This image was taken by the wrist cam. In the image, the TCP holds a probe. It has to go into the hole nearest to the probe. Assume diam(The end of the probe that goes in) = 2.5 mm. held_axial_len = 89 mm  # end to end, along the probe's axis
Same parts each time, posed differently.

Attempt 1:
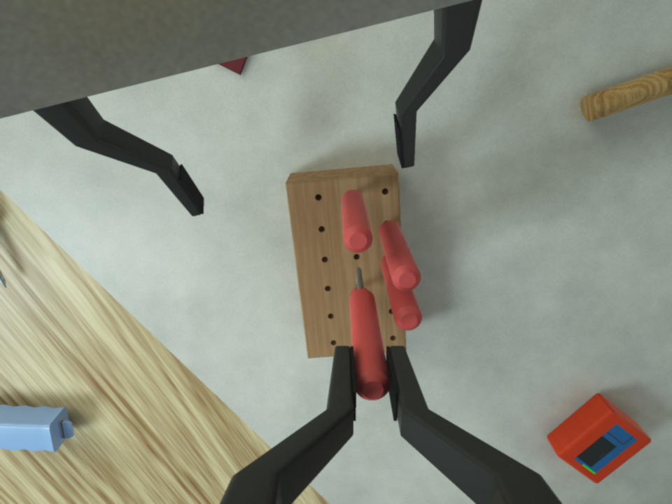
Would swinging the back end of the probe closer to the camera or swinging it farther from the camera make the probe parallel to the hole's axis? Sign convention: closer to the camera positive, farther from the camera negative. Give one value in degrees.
0

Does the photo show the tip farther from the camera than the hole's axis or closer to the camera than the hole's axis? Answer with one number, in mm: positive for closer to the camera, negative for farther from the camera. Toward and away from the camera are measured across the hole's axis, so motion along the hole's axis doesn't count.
+0.9

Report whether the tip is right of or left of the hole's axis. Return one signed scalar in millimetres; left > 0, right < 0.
-0.1

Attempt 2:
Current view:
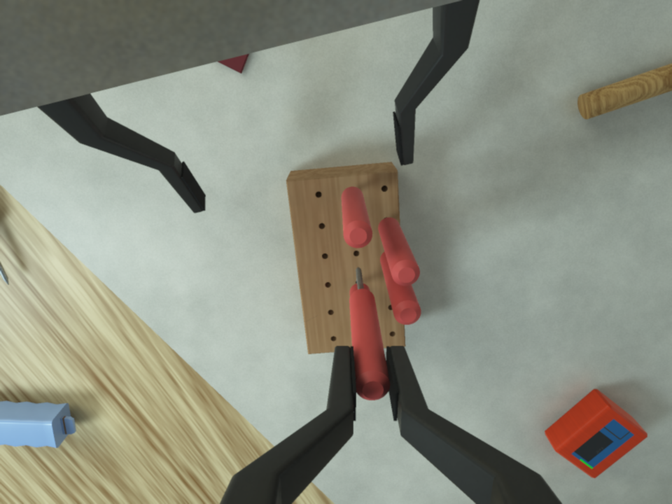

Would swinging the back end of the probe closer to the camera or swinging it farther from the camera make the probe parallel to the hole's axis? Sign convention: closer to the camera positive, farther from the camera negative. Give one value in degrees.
0

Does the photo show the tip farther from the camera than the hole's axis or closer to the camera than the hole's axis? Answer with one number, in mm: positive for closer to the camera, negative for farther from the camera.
+0.2

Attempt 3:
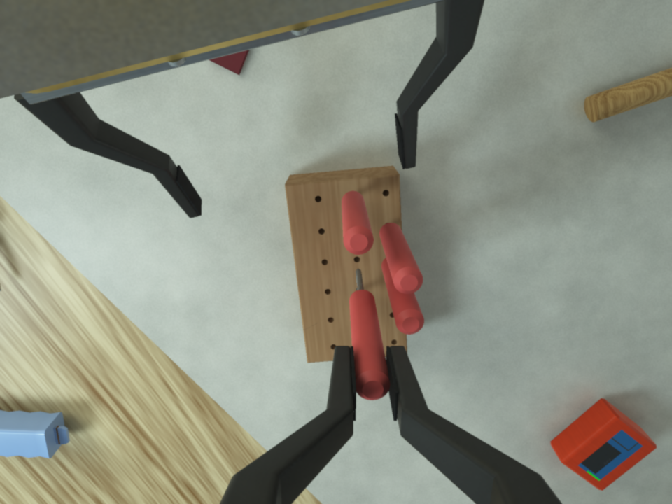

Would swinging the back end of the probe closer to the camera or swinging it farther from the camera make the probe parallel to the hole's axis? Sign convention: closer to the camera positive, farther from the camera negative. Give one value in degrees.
0

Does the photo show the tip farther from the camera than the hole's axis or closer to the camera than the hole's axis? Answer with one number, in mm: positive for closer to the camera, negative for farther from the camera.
0.0

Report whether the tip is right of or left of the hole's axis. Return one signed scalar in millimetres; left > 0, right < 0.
0.0

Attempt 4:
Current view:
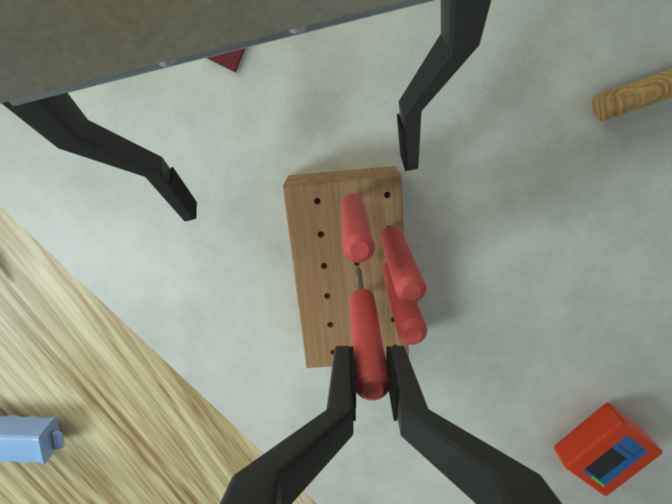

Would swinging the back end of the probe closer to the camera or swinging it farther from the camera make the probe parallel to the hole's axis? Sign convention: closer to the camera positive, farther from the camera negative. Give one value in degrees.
0

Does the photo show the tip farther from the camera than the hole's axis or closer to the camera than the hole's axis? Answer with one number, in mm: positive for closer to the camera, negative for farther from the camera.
+0.1

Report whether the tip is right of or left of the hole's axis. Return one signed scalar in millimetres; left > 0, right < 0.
-0.1

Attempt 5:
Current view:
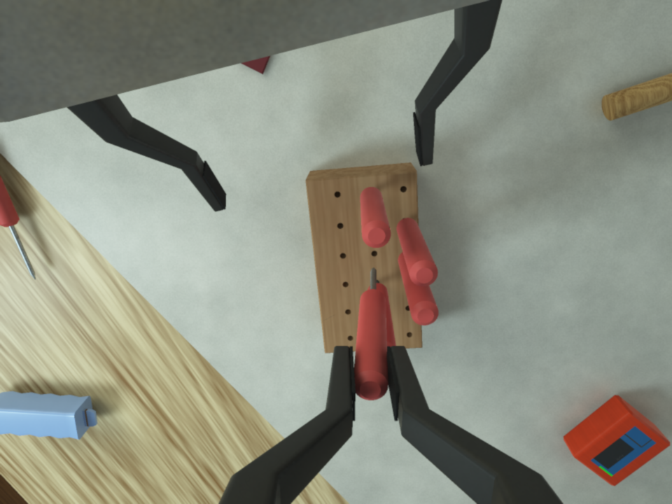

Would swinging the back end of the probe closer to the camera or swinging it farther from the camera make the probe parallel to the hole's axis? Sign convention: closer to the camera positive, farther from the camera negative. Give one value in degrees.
0

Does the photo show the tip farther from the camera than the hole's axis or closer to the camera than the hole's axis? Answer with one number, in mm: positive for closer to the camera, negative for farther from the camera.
+0.5

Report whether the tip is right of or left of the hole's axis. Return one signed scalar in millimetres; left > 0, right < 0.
+1.0
